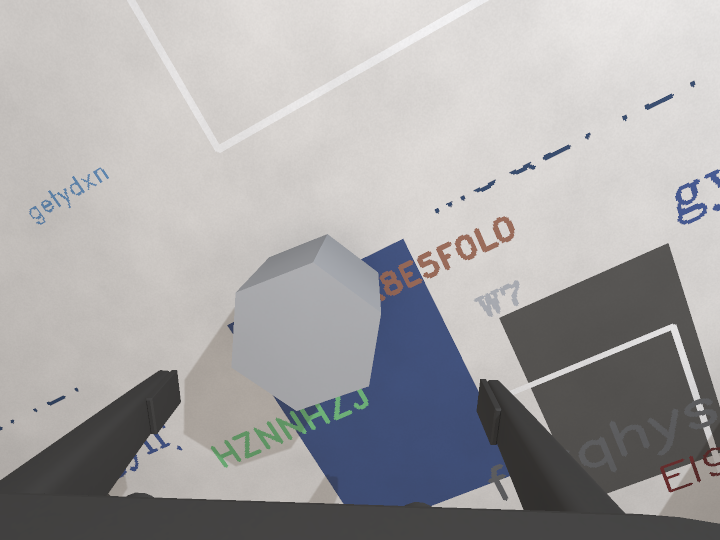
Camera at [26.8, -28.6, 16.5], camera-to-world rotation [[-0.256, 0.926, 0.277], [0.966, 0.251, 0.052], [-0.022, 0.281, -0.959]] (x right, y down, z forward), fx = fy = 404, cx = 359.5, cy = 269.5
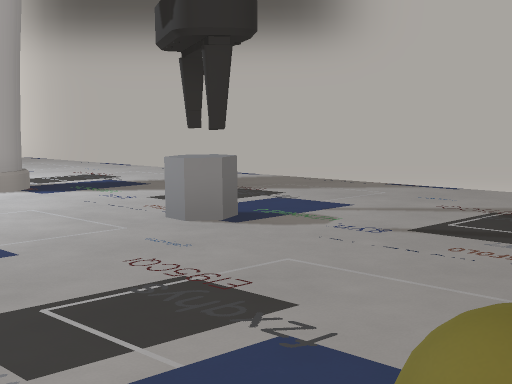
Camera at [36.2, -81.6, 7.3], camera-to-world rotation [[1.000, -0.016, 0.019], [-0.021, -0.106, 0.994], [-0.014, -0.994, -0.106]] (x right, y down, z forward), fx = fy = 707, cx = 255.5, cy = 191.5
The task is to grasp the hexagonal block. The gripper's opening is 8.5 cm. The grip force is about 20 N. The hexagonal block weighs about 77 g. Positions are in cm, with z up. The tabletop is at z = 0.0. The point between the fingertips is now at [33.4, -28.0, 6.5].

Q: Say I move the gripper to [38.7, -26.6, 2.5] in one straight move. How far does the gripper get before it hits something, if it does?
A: All the way
